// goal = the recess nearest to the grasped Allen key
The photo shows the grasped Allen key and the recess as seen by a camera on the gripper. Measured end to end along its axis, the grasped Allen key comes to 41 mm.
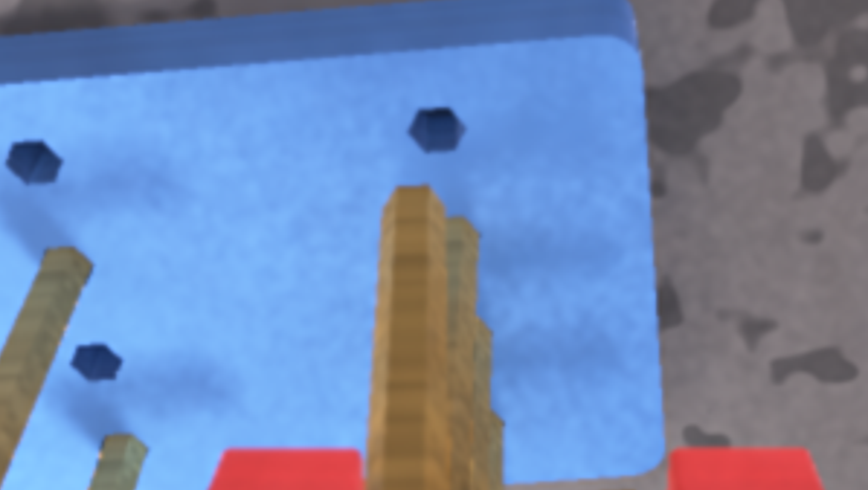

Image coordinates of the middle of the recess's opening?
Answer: (436, 130)
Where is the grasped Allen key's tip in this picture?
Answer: (413, 206)
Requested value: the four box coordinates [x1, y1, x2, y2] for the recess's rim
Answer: [408, 107, 465, 153]
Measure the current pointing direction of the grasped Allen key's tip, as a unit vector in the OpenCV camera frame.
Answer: [-0.04, -0.47, 0.88]
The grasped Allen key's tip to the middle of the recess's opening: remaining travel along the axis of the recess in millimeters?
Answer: 15.0 mm
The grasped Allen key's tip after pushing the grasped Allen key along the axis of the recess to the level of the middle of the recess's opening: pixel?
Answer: (425, 99)
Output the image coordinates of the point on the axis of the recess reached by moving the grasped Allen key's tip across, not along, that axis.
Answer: (427, 239)
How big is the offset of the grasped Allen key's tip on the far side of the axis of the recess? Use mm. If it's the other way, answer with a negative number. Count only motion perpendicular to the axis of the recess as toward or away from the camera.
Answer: -2.9
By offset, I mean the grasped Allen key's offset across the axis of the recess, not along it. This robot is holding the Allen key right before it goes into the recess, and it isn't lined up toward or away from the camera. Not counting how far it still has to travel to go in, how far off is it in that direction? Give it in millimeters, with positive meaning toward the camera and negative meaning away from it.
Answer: +2.9 mm
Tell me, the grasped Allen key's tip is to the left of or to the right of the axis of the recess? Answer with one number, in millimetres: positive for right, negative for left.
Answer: -1.2
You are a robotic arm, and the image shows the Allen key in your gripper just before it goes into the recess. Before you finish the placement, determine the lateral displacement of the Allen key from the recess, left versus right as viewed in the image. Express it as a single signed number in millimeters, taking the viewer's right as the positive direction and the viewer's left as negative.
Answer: -1.2 mm
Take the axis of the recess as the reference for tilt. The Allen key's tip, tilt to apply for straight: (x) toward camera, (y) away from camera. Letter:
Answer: x
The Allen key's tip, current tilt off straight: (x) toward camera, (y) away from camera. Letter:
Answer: y
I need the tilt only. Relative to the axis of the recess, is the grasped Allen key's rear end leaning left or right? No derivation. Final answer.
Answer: Right
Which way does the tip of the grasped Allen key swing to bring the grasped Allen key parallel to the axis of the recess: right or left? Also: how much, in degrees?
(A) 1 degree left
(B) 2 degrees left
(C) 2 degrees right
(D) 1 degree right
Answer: C
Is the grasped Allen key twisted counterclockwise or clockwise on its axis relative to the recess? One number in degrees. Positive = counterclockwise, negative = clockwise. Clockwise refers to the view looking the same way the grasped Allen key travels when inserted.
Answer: -5
